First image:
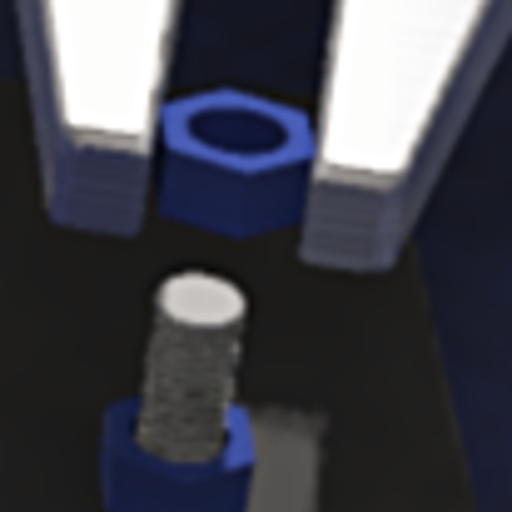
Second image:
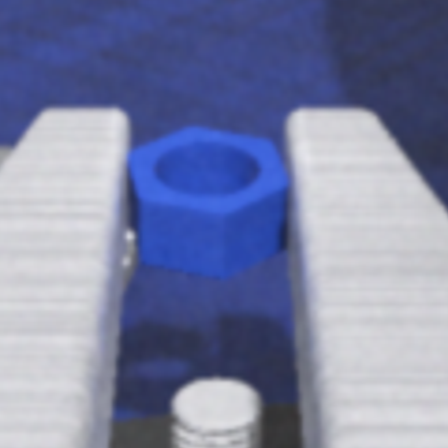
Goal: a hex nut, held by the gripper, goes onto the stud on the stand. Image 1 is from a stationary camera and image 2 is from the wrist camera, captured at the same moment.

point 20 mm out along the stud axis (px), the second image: (219, 123)
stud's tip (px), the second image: (217, 401)
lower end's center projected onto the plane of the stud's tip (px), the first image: (207, 330)
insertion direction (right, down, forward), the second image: [-0.01, 0.90, 0.43]
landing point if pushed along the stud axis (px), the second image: (206, 374)
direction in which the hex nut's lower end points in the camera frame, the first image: [-0.09, 0.85, 0.52]

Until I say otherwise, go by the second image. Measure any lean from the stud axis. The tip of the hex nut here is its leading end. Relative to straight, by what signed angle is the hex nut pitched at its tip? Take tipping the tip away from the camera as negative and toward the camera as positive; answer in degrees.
-6°

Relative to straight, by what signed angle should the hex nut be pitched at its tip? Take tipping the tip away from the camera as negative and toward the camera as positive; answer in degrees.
+6°
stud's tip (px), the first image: (200, 300)
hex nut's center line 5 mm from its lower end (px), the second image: (207, 170)
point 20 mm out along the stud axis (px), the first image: (238, 47)
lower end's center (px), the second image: (206, 236)

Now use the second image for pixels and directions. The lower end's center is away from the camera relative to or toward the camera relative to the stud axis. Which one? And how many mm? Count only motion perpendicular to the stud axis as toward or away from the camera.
away, 3 mm

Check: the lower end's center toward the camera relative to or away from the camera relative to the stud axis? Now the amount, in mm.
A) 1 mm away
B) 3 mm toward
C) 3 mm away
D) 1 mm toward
C
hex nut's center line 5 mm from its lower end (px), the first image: (237, 131)
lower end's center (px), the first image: (227, 199)

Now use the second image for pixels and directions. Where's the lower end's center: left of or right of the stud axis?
left

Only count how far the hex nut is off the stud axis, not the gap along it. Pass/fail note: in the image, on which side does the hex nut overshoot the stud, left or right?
Left
